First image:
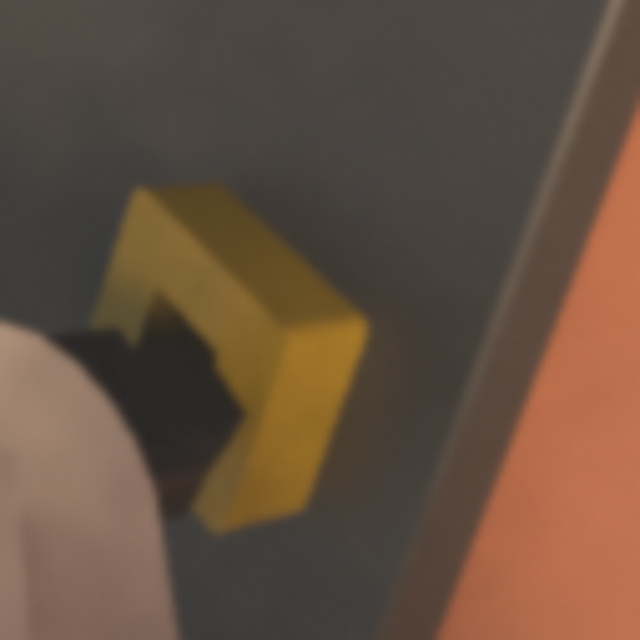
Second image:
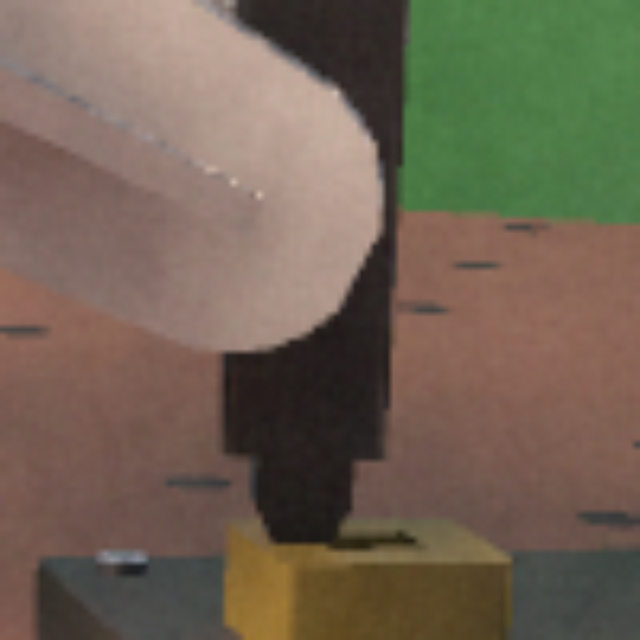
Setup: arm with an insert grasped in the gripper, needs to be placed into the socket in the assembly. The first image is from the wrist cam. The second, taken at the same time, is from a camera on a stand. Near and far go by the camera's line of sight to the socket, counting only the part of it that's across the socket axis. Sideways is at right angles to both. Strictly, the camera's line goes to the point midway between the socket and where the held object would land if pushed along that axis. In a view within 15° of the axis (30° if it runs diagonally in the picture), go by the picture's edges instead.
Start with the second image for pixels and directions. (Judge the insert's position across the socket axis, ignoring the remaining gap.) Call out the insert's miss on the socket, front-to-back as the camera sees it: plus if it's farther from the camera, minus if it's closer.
-2 mm
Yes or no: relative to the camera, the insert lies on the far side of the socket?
No
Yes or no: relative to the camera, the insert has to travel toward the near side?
No
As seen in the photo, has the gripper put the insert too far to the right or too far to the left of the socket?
It has put it too far to the left.
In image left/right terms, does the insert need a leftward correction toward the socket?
No
